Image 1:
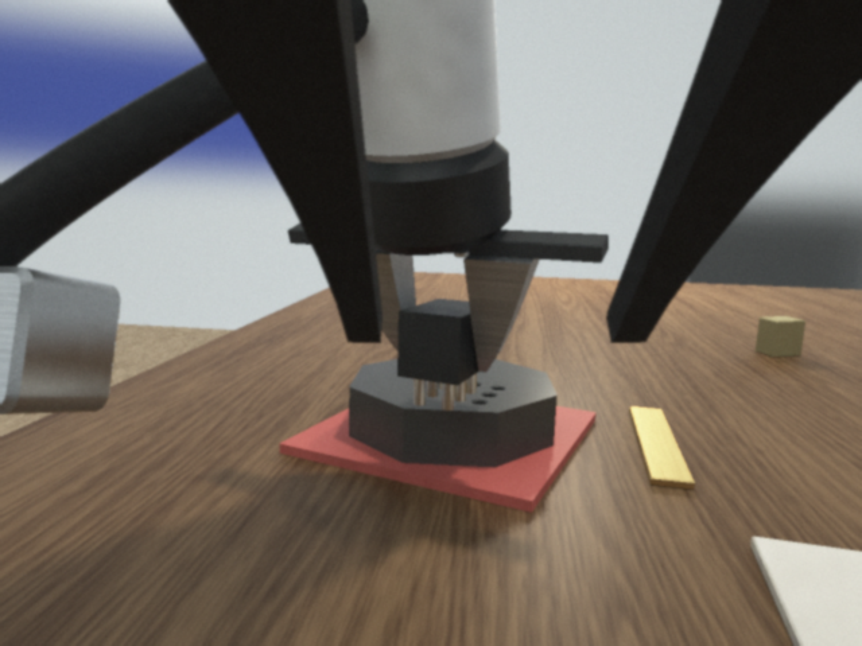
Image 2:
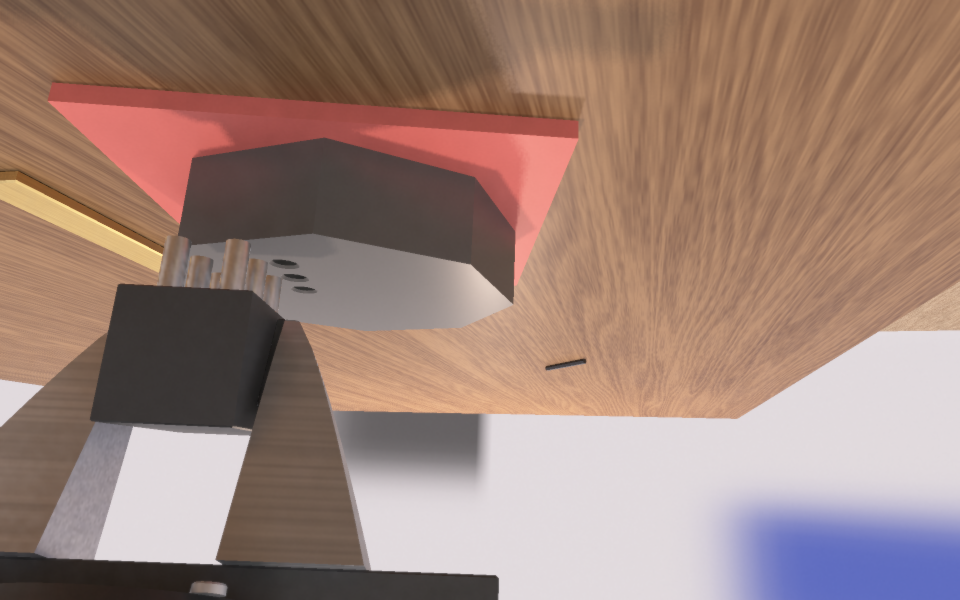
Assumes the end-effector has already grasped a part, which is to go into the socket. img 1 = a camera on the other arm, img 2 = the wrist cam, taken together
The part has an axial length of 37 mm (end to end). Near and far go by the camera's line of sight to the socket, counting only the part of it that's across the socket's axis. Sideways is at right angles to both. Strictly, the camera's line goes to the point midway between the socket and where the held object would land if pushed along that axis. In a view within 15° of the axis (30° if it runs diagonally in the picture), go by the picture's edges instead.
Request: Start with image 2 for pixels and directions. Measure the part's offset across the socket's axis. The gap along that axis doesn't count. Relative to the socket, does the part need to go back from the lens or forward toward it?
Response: Back from the lens, 32.3 mm.
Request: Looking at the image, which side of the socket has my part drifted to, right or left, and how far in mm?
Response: Left, 10.5 mm
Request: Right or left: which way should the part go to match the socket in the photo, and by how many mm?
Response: Right, 10.5 mm
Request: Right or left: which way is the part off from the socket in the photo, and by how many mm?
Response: Left, 10.5 mm
